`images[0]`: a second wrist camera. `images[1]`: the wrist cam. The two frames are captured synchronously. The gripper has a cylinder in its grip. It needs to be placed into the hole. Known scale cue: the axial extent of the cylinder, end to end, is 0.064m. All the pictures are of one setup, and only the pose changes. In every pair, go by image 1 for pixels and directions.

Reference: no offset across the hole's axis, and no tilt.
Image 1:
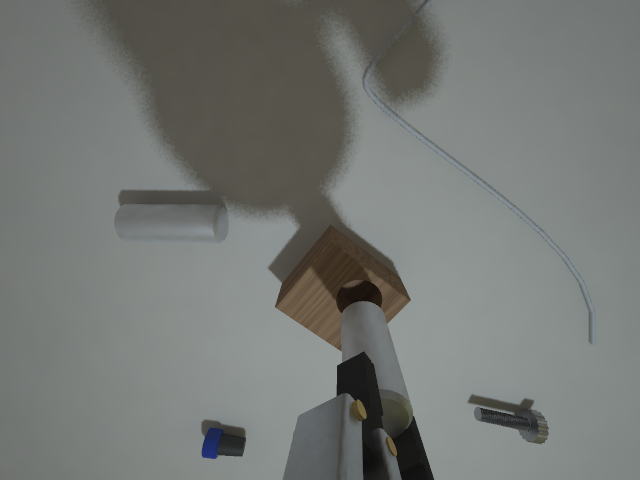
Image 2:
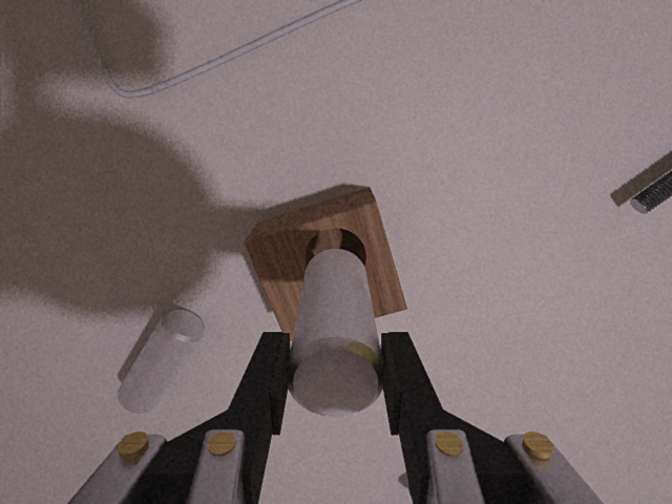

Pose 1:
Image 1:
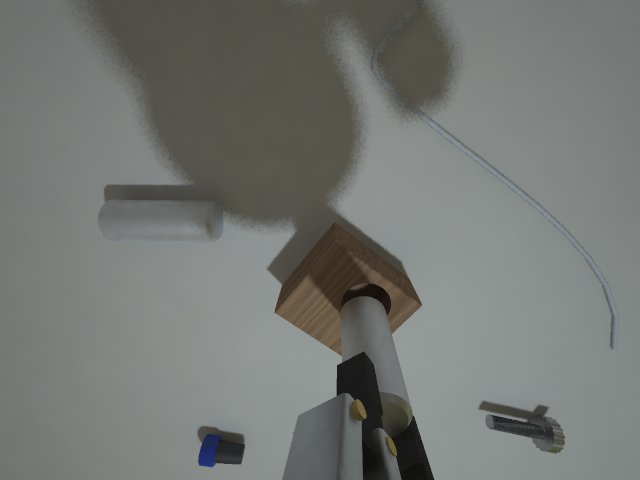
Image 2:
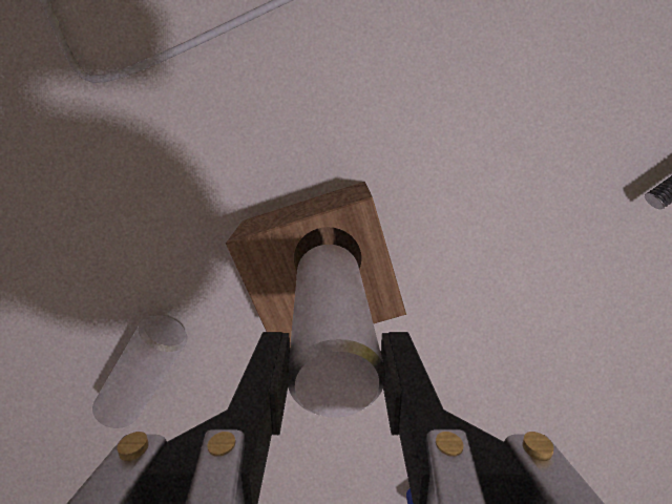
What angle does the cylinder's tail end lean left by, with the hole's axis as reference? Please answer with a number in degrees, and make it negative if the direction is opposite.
1
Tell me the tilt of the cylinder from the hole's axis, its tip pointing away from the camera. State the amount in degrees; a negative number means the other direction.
-3
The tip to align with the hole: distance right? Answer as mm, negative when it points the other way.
3
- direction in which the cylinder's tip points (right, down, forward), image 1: [0.03, -0.40, 0.92]

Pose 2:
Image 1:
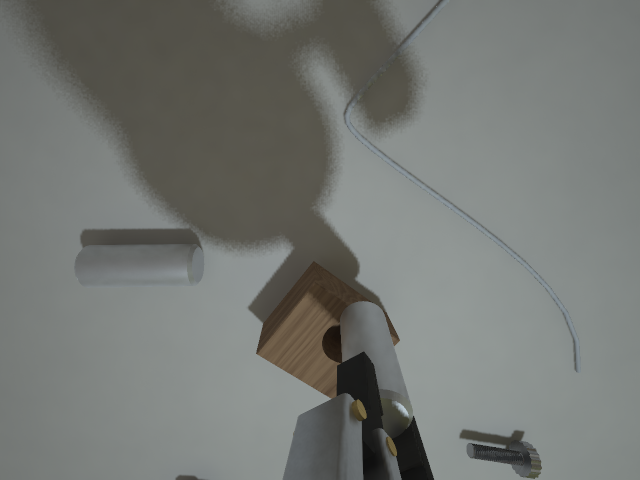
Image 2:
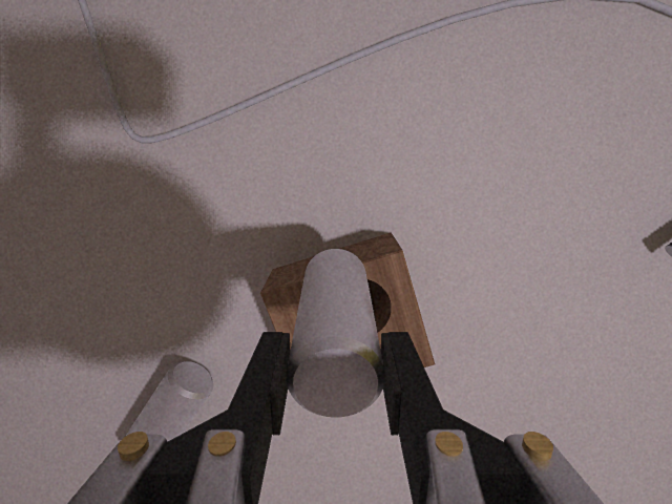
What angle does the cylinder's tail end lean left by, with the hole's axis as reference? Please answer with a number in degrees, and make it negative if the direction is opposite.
5
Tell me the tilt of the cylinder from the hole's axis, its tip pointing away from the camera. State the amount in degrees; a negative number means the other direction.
-2
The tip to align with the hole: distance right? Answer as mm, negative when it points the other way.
-12
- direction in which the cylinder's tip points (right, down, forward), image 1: [0.03, -0.34, 0.94]

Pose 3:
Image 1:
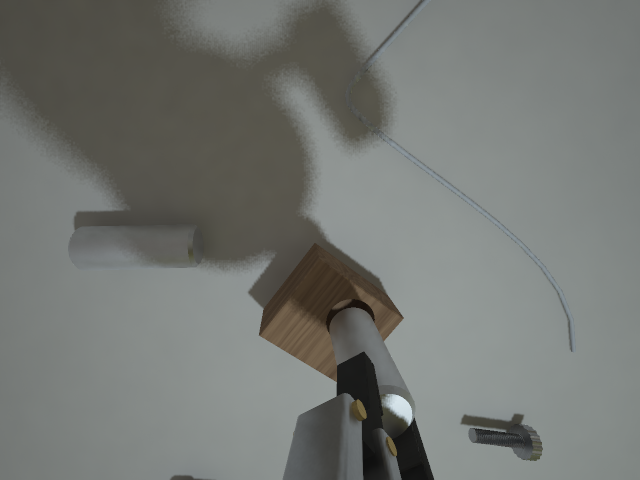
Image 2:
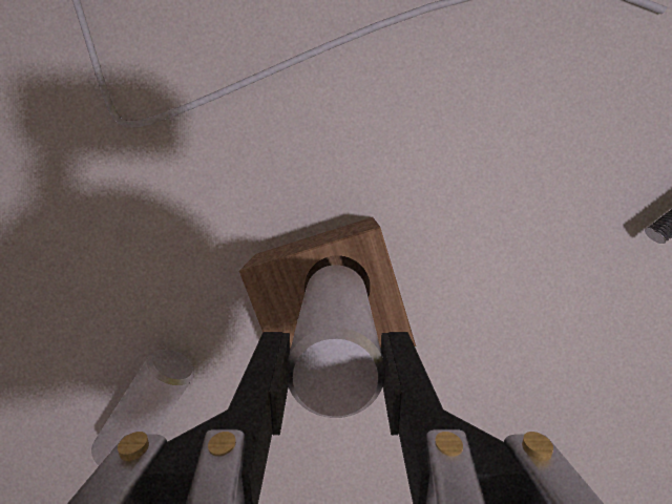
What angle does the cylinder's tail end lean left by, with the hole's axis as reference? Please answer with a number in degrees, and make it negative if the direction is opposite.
0
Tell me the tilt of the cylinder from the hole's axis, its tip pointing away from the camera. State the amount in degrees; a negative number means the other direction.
0
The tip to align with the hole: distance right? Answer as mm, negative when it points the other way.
1
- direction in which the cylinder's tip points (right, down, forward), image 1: [-0.09, -0.25, 0.96]
